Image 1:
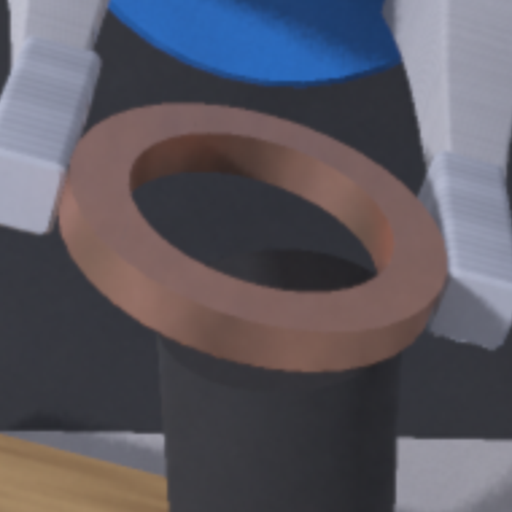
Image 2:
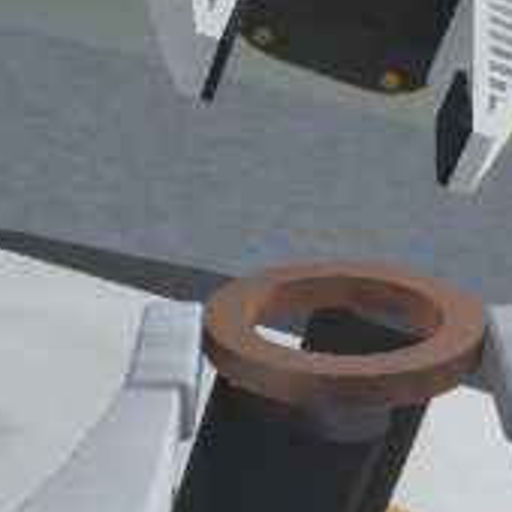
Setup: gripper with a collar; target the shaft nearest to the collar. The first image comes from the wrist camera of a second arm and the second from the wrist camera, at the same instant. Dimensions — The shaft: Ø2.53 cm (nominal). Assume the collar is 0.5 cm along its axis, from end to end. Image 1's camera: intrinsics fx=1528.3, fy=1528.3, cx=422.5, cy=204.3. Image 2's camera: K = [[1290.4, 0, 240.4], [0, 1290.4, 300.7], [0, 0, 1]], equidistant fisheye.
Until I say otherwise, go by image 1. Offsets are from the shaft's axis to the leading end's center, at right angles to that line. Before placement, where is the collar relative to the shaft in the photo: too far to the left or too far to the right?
It's too far to the left.
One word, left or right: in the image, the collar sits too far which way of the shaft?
left
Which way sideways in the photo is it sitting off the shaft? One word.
left
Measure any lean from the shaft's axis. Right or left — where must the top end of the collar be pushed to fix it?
It must be pushed to the left.
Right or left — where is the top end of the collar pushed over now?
It is pushed over to the right.
